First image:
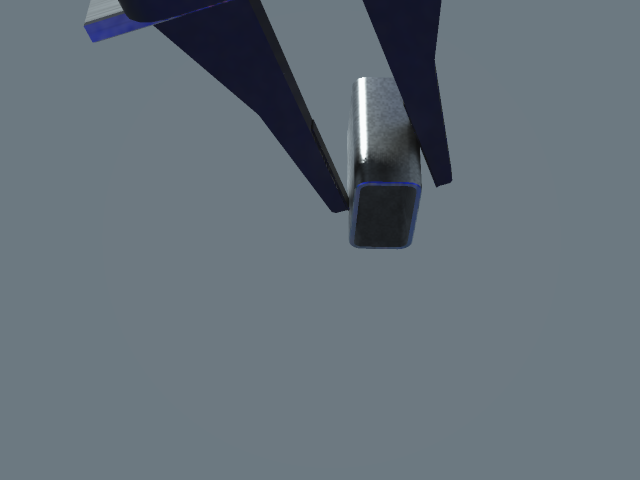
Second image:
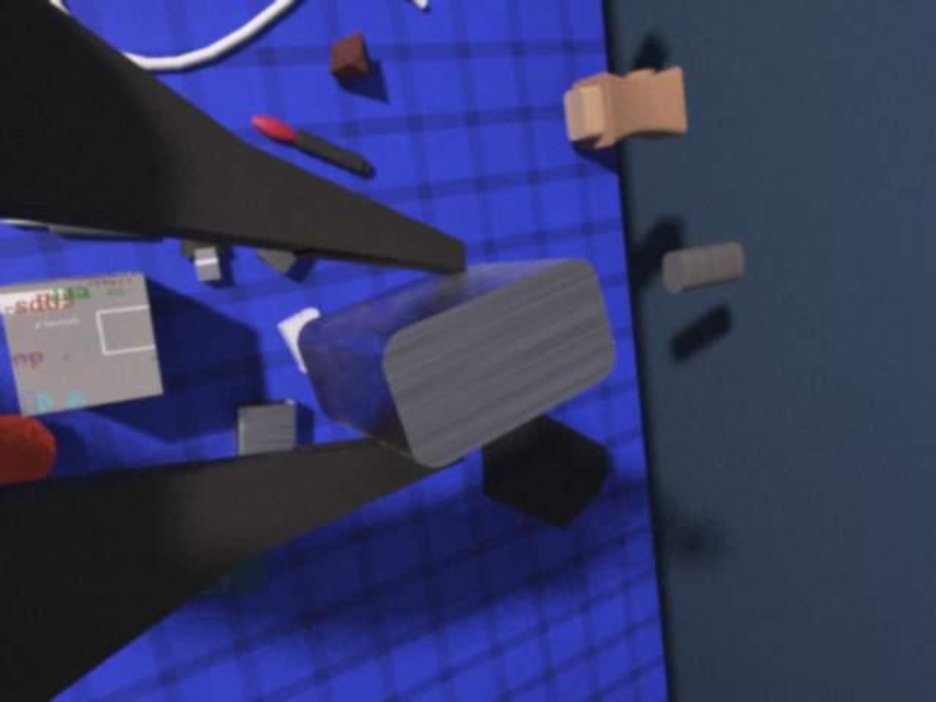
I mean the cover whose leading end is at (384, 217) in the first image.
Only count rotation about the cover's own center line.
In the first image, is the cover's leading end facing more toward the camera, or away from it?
Toward
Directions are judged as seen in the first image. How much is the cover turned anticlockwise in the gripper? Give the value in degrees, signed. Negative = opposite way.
-22
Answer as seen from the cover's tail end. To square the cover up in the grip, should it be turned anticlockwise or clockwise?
Clockwise
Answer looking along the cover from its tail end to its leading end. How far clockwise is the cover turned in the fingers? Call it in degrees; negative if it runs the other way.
-22
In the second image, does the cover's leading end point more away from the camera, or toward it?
Away
